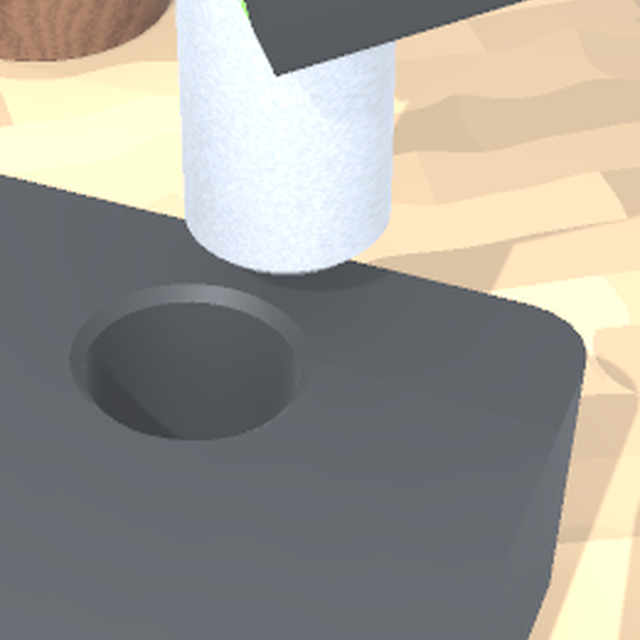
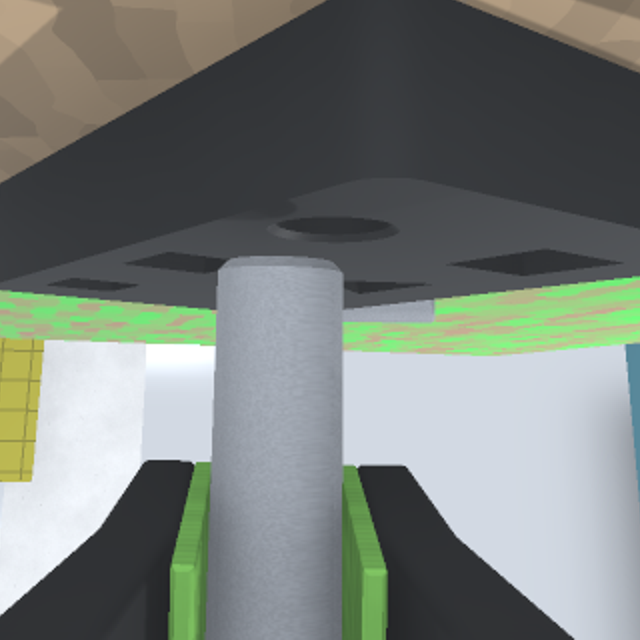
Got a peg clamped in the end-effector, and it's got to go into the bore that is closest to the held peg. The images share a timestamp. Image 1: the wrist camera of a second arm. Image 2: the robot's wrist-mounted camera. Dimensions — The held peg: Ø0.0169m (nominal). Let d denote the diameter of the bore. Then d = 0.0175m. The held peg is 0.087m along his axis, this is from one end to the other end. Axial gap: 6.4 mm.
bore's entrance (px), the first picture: (191,359)
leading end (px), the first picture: (287,221)
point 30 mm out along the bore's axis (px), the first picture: (199,42)
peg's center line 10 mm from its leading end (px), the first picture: (286,121)
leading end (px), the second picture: (280,261)
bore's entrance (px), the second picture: (333,230)
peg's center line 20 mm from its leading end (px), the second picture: (277,415)
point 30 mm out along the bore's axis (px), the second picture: (333,443)
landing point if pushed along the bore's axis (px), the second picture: (281,215)
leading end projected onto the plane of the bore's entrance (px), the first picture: (284,282)
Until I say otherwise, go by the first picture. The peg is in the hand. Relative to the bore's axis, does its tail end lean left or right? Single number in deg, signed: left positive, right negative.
3
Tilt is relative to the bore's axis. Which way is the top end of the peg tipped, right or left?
It's tipped left.
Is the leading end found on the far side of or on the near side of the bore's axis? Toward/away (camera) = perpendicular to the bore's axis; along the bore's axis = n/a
far side
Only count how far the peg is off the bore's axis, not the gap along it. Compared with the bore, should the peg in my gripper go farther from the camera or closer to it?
It should go closer to the camera.
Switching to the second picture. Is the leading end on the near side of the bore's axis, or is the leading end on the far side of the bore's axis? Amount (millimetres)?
near side, 10 mm
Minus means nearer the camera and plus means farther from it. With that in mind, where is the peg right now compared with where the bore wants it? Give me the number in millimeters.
-10 mm
